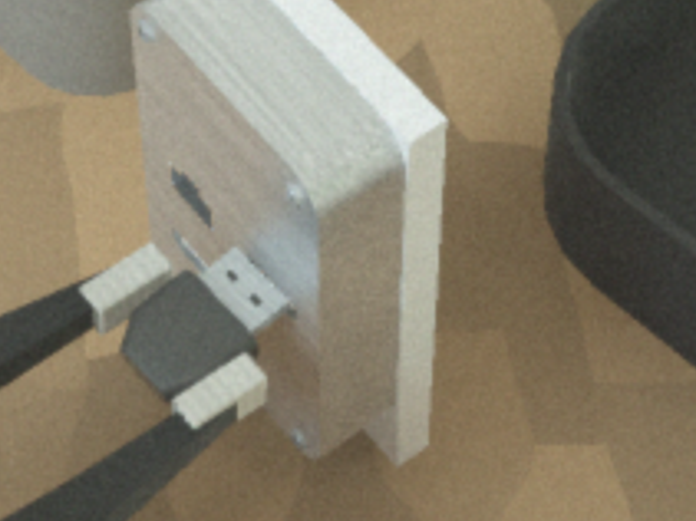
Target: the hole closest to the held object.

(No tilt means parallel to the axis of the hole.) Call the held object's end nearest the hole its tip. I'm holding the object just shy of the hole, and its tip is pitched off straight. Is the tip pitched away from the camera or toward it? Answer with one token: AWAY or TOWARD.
TOWARD
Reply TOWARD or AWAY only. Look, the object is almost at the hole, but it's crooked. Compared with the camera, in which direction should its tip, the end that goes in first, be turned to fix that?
AWAY
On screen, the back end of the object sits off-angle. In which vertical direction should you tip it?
Up
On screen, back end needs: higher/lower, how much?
Higher, 6°
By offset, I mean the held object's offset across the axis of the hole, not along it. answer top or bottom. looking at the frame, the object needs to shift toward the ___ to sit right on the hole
bottom
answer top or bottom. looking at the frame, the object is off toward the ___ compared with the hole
top
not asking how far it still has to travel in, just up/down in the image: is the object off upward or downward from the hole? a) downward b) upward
b
